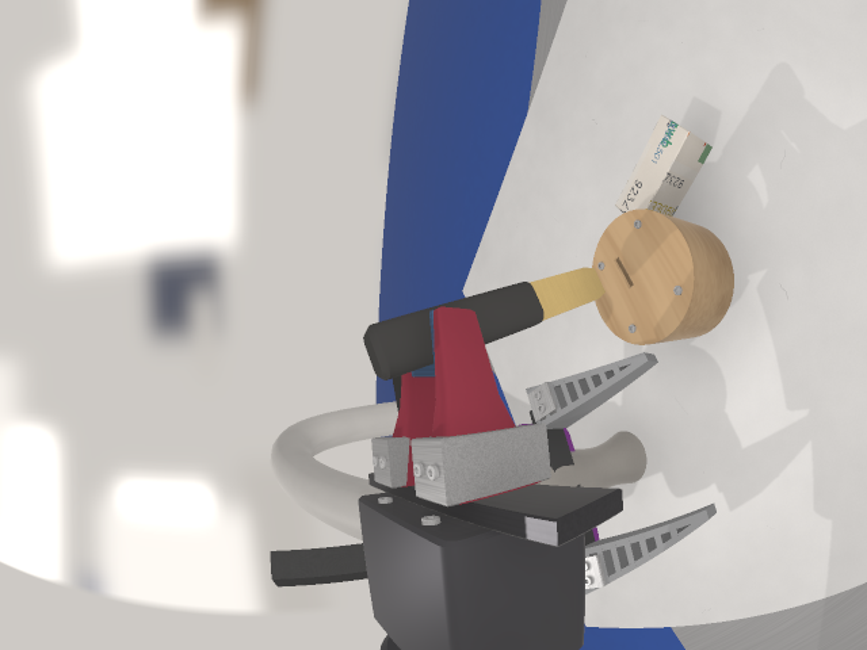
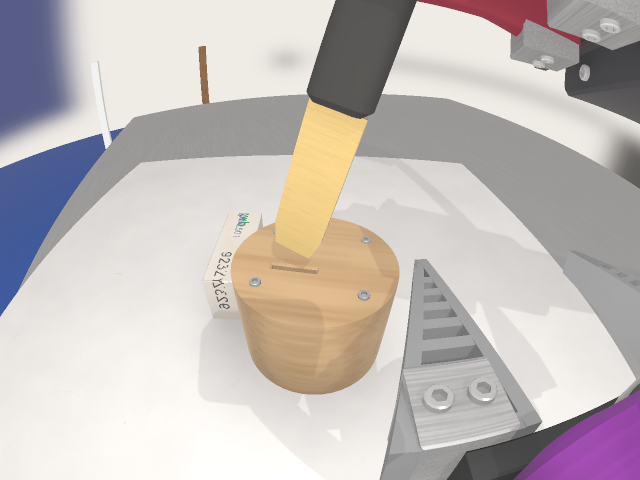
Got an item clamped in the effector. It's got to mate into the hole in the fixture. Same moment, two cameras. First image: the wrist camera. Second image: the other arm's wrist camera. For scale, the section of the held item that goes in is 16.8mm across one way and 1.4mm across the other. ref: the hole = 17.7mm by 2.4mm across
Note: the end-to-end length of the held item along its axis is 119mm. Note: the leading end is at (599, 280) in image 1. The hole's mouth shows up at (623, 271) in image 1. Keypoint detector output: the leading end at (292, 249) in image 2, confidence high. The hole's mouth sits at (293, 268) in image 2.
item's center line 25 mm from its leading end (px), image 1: (569, 290)
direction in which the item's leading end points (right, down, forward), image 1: [0.86, -0.27, 0.43]
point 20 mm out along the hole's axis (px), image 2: (292, 224)
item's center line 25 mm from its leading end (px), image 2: (312, 186)
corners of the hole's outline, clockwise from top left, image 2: (272, 263), (316, 268), (315, 272), (270, 267)
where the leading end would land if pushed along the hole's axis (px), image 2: (293, 279)
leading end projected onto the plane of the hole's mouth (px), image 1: (617, 281)
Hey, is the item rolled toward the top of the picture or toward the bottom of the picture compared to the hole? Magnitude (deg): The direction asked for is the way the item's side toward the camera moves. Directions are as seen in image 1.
14° down
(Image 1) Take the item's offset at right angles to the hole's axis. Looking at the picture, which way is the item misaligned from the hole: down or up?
Down
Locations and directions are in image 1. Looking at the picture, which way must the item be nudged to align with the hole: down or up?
Up
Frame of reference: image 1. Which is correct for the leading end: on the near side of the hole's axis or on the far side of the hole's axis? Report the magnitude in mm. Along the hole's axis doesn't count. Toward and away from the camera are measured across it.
4.2 mm to the far side
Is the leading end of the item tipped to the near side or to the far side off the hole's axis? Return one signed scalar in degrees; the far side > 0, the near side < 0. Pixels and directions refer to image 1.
10
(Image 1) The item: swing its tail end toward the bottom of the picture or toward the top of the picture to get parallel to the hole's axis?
up
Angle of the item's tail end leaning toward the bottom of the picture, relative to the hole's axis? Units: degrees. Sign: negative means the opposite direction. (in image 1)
11
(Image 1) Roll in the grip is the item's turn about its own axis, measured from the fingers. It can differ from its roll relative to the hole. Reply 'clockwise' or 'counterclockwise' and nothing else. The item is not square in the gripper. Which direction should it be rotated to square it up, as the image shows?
clockwise
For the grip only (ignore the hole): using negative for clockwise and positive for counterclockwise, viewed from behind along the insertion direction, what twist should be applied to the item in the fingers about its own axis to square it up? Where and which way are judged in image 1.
-3°
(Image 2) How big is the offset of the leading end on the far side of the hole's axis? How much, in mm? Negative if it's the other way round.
-6.6
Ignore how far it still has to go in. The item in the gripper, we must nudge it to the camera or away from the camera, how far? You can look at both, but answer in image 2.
Away from the camera, 6.6 mm.
